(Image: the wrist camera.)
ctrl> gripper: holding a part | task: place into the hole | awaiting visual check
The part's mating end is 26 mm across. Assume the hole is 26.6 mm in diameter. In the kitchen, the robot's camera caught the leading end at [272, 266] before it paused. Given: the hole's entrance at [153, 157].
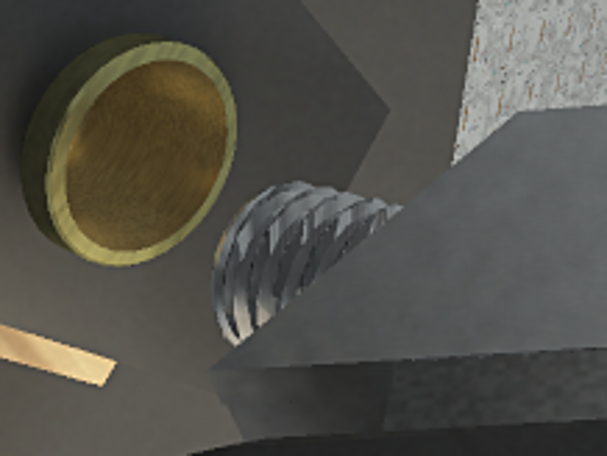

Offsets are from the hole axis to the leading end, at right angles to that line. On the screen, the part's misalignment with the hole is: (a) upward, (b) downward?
(b) downward

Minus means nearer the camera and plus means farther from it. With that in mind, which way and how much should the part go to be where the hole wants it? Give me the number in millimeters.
-17.4 mm

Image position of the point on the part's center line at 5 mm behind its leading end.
[299, 274]

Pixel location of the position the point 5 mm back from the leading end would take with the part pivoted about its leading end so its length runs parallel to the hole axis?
[299, 278]

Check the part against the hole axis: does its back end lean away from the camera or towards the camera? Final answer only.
Towards

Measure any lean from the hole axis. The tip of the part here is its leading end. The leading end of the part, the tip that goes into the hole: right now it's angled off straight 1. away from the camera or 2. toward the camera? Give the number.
1

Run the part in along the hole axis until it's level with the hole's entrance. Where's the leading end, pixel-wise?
[208, 238]

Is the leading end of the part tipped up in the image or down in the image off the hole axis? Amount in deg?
Down, 7°

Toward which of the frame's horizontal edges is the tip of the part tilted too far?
Toward the bottom edge
